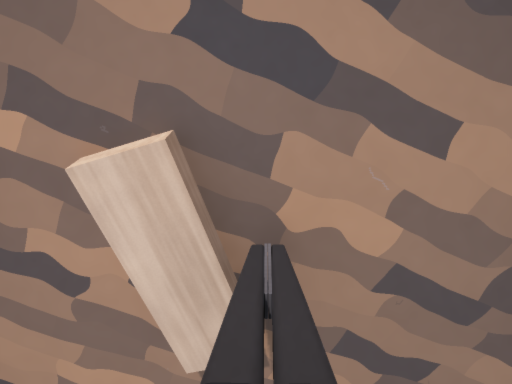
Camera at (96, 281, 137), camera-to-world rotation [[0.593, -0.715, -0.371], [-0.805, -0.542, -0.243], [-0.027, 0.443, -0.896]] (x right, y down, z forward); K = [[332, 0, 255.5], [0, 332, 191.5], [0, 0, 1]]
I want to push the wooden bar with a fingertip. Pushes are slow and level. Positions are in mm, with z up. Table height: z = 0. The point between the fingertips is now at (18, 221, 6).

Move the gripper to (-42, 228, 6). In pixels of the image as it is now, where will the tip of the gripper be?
(189, 319)

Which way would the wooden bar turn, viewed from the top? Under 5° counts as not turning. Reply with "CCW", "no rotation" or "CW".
CW
